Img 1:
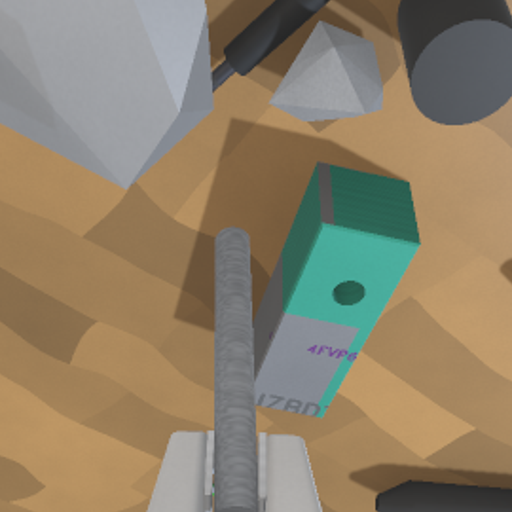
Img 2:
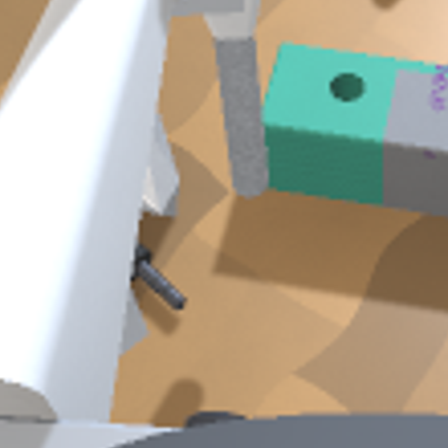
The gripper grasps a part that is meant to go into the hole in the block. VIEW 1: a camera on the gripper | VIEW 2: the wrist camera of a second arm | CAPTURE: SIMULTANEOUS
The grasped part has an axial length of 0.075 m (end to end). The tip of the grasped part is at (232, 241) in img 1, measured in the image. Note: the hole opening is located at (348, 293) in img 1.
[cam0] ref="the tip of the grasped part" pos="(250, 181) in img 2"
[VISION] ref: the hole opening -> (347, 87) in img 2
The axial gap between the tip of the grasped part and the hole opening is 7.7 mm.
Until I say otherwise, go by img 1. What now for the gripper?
Swing the part's back end 2 degrees left, pivoting on its tip. Shift the part 26.8 mm right and 24.5 mm away from the camera. Then slide it straight in.
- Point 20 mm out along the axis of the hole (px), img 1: (353, 350)
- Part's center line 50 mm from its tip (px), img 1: (234, 408)
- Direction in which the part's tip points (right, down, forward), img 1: [0.05, -0.78, 0.62]
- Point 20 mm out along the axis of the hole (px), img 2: (345, 30)
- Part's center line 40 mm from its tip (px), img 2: (236, 55)
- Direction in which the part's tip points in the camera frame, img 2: [0.02, 0.74, 0.68]
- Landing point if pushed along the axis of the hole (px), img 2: (252, 202)
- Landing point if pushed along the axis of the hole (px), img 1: (233, 220)
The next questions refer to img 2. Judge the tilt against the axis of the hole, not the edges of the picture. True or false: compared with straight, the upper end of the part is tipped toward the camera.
False
